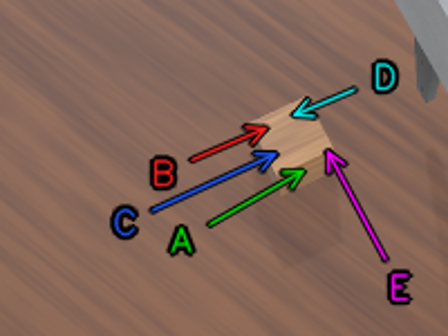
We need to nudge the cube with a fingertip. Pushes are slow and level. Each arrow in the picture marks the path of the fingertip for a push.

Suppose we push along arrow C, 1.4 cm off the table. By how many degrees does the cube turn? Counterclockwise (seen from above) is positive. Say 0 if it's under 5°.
0
